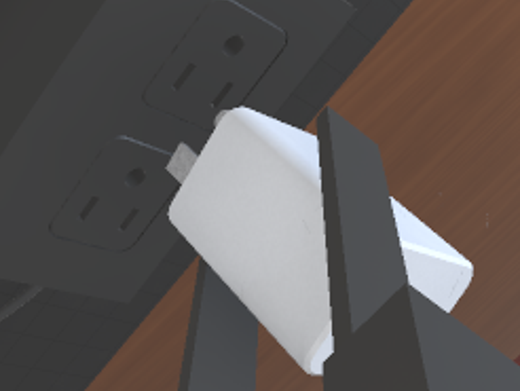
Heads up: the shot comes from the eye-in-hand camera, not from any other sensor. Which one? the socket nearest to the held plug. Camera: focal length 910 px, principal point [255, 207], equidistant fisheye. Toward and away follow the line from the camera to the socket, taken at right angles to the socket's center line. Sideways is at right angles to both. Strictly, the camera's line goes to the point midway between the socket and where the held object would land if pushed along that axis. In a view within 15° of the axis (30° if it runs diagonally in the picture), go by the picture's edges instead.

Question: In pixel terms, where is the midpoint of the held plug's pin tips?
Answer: [208, 142]
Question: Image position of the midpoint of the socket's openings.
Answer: [217, 67]
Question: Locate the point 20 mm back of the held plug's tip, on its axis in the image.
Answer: [260, 191]
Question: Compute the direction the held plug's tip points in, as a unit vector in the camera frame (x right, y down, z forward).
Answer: [-0.54, -0.53, 0.66]
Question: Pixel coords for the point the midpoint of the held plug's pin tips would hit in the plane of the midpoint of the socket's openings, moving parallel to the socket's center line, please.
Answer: [184, 113]
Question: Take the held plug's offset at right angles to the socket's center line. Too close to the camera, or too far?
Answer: Too far.
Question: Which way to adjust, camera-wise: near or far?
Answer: Near.
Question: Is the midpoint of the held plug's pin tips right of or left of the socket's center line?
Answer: Left
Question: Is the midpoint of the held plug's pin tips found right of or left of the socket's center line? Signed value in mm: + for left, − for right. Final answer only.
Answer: 12
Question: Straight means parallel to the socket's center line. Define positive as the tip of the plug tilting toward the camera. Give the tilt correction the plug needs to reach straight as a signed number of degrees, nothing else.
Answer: 5
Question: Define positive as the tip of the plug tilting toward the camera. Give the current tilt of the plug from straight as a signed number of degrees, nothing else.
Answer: -5
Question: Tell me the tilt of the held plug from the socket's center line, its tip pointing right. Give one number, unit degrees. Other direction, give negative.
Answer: -5
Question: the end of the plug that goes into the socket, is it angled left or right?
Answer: left
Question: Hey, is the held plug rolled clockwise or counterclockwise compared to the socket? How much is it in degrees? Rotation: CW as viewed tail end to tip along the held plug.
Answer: 3° counterclockwise
